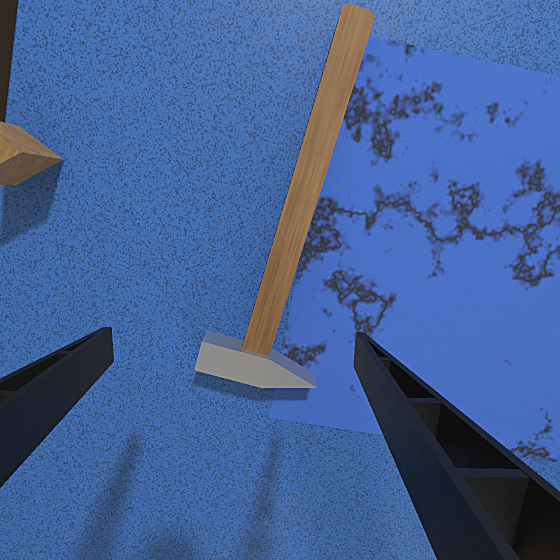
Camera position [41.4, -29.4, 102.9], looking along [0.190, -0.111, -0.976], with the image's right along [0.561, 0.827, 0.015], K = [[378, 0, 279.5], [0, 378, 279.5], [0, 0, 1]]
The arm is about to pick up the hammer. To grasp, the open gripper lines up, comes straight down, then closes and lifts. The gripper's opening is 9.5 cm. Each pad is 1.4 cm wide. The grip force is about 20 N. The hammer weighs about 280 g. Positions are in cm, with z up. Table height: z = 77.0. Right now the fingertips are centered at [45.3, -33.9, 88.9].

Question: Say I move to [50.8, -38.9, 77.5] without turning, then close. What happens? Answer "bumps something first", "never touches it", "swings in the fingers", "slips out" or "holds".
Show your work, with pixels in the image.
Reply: Open fingertips: [174, 378] and [304, 380]
Their height above the table: 0.5 cm
Way in: a finger hits the hammer at [306, 382].
Answer: bumps something first

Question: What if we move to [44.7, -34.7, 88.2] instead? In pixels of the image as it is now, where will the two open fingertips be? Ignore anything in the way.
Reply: [95, 335] and [327, 340]

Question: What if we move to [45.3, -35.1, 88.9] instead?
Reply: [89, 360] and [328, 365]

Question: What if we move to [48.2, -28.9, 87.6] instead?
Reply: [260, 322] and [481, 327]
